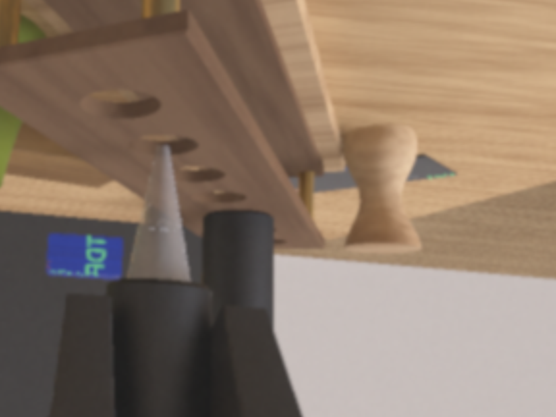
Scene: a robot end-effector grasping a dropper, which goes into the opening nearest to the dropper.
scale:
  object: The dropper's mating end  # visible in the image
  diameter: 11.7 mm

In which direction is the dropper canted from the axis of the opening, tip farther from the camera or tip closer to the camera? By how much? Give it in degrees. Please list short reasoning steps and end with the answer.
If it were straight, the dropper would be seen about 73° from end-on
It's seen about 72° from end-on
Its rear end leans 73 - 72 = 1° closer to the camera, so its tip points farther from the camera
=> Farther, 1 deg
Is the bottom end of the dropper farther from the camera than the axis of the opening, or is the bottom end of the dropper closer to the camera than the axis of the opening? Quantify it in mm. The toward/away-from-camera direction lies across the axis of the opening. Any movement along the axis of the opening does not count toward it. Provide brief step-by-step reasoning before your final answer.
Tip at (162, 147), opening at (163, 145)
Gap along the axis ≈ 0.2 mm
Pushed straight in, it lands at (162, 146)
Its miss has a component of 1.0 px farther from the camera
Scale that way ≈ 1.56 px/mm
Offset = 1.0 / 1.56 = 0.6 mm
=> Farther, 0.6 mm
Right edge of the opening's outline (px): (198, 145)
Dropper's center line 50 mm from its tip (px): (153, 413)
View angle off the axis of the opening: 72 deg
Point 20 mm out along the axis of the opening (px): (159, 247)
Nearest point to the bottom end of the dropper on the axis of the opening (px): (163, 146)
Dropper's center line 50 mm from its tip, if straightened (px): (152, 413)
